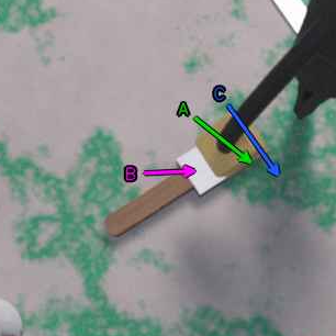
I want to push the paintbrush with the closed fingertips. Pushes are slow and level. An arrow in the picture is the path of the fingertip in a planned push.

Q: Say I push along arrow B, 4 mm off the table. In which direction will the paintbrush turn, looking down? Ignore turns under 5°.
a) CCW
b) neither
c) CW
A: b
